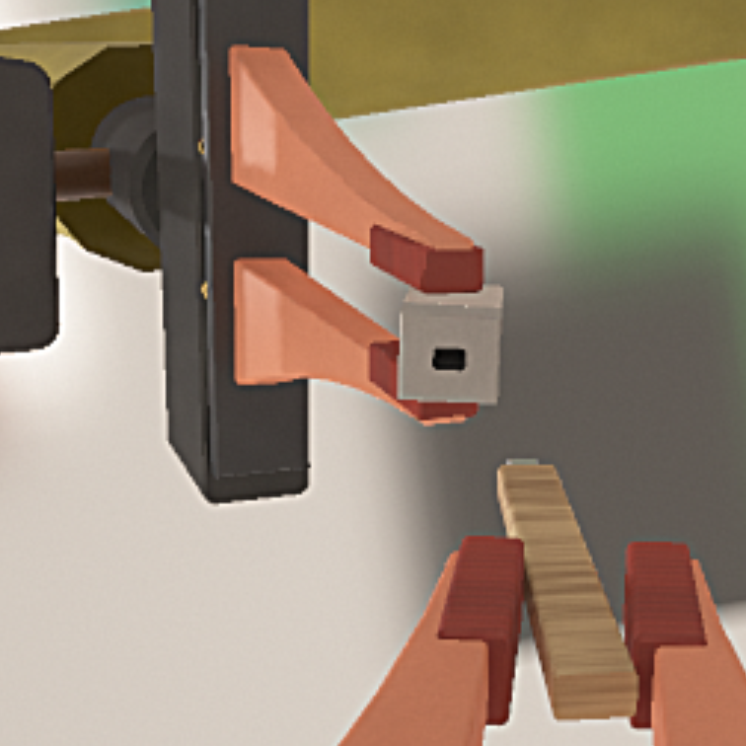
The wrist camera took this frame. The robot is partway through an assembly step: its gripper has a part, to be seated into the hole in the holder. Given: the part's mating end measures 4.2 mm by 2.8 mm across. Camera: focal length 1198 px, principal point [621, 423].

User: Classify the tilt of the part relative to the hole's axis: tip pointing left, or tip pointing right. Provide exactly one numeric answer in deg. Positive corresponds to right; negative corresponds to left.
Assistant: -6
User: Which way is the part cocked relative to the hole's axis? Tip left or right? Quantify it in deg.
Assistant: Left, 6 degrees
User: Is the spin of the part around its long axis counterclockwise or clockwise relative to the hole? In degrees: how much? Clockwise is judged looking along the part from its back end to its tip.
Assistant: Counterclockwise, 1 degree
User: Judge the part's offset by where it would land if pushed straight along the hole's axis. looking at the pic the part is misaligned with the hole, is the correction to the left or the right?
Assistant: to the left
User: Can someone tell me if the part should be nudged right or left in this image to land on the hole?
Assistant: It should be nudged left.
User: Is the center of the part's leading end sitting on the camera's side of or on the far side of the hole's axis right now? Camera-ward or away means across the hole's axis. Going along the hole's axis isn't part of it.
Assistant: Far side
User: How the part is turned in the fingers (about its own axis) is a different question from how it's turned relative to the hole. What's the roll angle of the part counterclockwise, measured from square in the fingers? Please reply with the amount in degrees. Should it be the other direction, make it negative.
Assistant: -1
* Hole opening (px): [449, 359]
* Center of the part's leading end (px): [522, 467]
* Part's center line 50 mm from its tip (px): [572, 623]
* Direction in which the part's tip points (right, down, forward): [-0.19, -0.30, 0.93]
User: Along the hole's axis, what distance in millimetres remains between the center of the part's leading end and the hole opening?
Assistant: Hard to tell when looking along the axis: probably 2 to 21 mm. A side view would help.
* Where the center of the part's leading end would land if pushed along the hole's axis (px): [521, 456]
